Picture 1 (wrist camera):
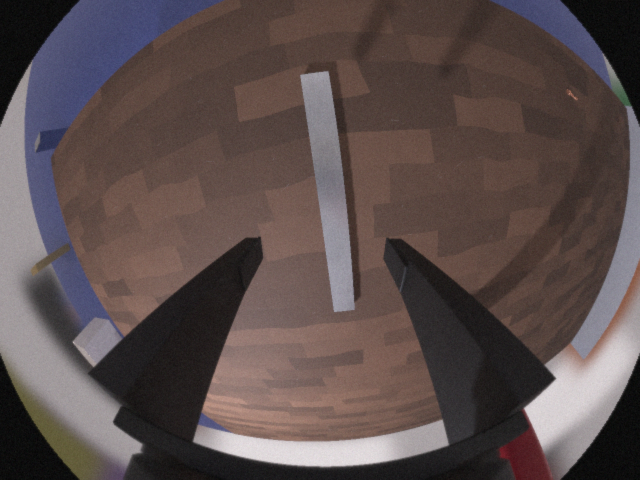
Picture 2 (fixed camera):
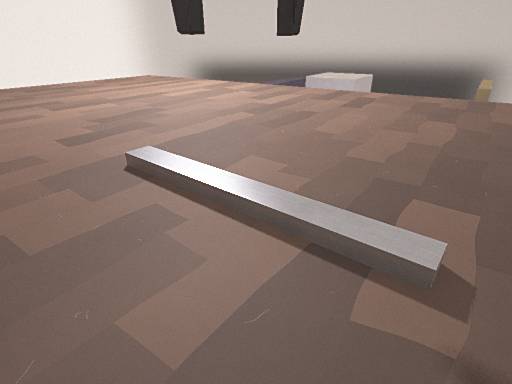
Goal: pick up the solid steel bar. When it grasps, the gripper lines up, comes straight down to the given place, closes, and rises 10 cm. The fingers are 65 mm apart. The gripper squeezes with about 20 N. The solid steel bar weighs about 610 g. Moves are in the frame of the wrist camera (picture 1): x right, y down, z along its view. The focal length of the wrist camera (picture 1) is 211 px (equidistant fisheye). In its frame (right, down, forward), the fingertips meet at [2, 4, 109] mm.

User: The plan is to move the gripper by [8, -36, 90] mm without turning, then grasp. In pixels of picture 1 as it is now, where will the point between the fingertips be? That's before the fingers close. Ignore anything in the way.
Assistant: [330, 206]

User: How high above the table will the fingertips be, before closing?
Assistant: 7 mm

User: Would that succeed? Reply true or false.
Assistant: true

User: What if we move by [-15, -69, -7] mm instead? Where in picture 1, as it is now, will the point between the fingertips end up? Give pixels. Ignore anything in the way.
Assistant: [294, 121]

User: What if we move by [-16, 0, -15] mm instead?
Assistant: [288, 249]

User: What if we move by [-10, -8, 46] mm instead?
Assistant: [308, 235]

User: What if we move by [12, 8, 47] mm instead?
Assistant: [338, 257]
